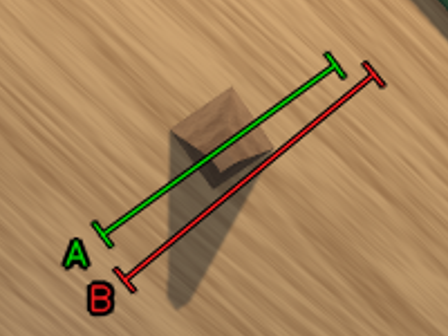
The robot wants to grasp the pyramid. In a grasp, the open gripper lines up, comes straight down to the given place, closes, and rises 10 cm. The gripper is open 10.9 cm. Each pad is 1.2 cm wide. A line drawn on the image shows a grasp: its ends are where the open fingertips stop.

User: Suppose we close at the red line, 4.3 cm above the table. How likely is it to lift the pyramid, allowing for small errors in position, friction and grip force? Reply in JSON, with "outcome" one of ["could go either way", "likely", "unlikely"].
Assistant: {"outcome": "unlikely"}
